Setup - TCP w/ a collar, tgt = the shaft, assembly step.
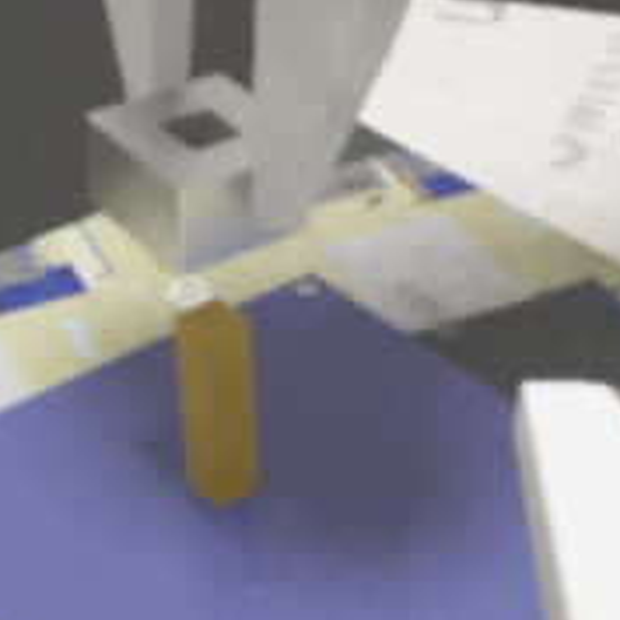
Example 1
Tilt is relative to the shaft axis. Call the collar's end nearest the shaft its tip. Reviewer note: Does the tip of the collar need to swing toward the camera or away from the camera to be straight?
The tip needs to swing 3° toward the camera.

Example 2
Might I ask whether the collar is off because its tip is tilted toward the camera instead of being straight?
No

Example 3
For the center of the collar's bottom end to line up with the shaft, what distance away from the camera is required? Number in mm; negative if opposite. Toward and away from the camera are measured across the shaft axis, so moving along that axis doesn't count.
-1.3

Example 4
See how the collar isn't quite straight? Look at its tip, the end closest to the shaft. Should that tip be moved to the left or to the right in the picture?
Right

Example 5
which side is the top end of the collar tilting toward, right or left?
right

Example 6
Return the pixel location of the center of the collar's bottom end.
(197, 214)

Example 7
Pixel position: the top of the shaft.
(210, 311)

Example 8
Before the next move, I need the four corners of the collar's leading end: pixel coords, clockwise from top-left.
(85, 200), (216, 156), (311, 229), (177, 280)

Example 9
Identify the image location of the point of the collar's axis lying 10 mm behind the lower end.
(200, 154)

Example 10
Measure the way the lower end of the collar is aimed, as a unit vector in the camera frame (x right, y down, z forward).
[-0.06, 0.75, 0.65]

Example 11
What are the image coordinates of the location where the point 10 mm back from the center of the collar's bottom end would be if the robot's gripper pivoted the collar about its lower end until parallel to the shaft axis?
(193, 152)

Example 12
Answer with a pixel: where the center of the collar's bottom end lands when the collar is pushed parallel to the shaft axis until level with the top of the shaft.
(204, 306)

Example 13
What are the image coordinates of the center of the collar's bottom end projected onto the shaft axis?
(204, 218)
